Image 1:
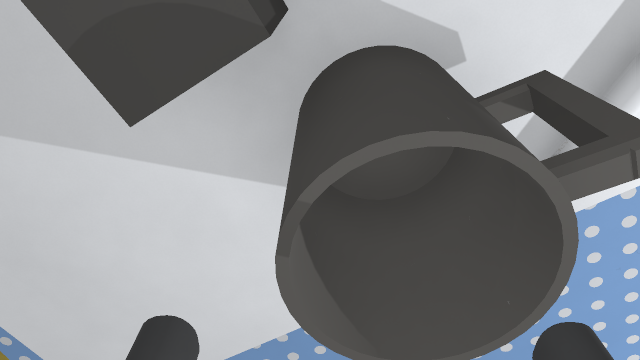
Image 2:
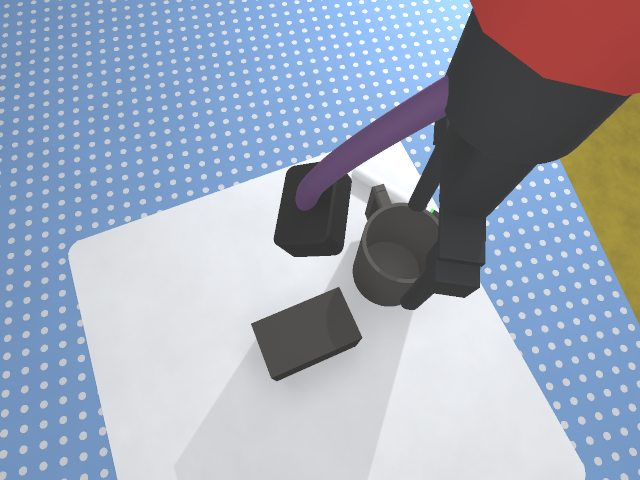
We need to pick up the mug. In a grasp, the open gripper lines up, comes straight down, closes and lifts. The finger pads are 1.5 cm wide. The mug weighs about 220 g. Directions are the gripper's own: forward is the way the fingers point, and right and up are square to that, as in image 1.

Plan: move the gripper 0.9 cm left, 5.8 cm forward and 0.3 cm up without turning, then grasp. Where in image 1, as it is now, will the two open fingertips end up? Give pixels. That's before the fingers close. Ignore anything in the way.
(218, 192) and (433, 195)

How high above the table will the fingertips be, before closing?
5.6 cm

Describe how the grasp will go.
It's held firmly, and lifts cleanly.

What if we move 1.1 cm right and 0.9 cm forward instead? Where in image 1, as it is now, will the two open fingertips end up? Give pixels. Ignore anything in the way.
(258, 306) and (563, 311)

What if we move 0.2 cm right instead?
(211, 337) and (543, 343)

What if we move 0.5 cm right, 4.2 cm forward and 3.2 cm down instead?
(259, 303) and (471, 307)
